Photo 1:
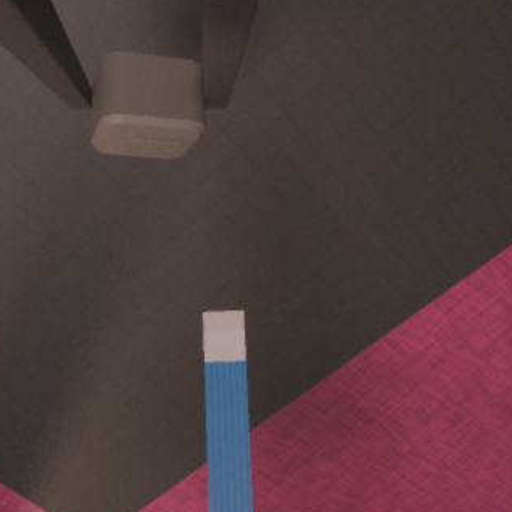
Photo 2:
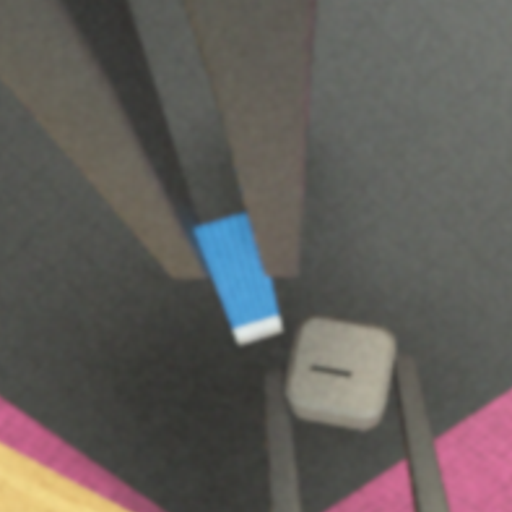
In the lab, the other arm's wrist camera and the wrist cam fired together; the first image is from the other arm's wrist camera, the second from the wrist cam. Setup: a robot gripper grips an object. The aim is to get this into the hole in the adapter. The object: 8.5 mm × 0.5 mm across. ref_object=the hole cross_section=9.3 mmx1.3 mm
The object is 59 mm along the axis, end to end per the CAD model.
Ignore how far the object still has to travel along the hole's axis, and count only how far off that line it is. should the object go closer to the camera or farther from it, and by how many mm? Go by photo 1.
farther from the camera, 1.0 mm
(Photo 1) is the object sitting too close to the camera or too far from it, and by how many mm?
too close to the camera, 1.0 mm
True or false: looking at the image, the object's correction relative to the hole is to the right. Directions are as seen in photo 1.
False
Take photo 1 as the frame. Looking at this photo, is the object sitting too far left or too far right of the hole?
It's sitting too far right.
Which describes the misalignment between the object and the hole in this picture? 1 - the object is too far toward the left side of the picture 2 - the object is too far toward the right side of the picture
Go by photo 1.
2
